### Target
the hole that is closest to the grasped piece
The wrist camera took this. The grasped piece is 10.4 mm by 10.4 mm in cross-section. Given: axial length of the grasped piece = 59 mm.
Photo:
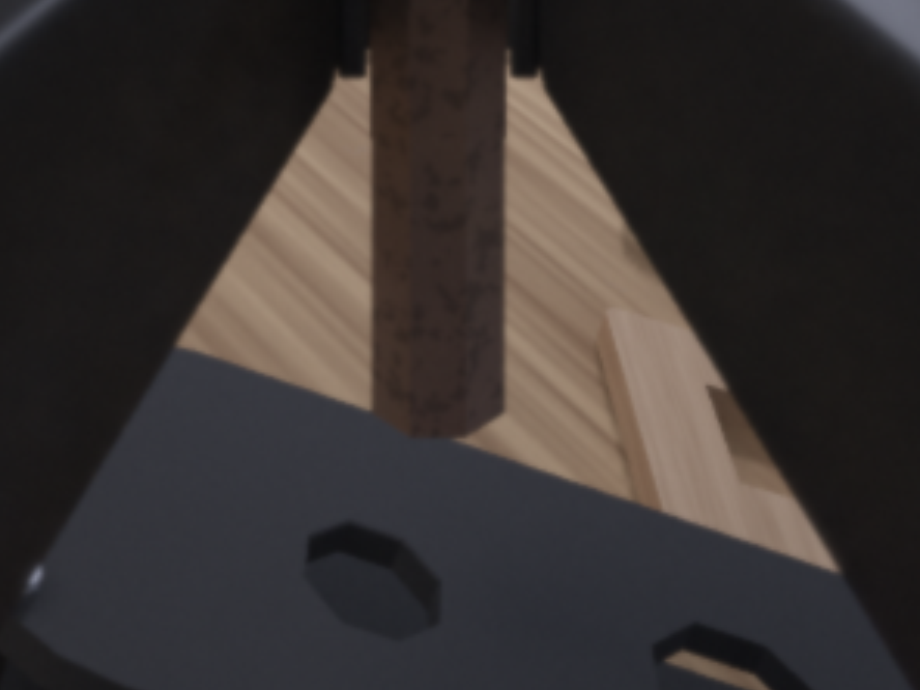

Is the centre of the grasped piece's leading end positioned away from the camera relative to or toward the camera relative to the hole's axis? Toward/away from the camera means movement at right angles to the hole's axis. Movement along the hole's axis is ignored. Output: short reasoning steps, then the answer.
Lower end at (438, 397), hole at (373, 578)
Gap along the axis ≈ 17.0 mm
Pushed straight in, it lands at (364, 580)
Its miss has a component of 5.8 px toward the camera
Scale that way ≈ 8.27 px/mm
Offset = 5.8 / 8.27 = 0.7 mm
=> Toward
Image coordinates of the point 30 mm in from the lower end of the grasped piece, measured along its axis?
(438, 35)
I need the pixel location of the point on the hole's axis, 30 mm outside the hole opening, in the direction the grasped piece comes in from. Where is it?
(504, 253)
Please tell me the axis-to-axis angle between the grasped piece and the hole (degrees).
20 degrees
